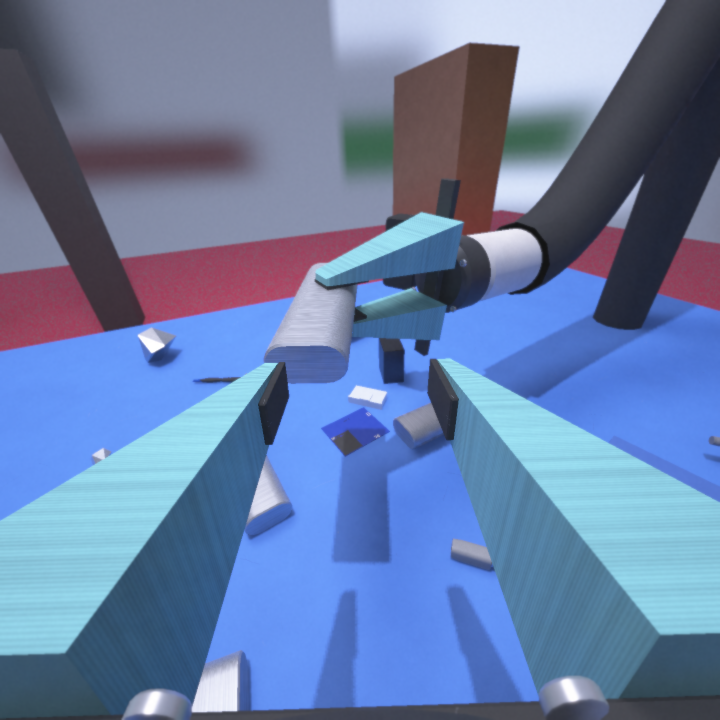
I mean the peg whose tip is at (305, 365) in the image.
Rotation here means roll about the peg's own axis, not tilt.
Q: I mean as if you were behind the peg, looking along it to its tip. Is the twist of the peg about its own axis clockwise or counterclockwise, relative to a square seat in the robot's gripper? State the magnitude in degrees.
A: clockwise, 5 degrees
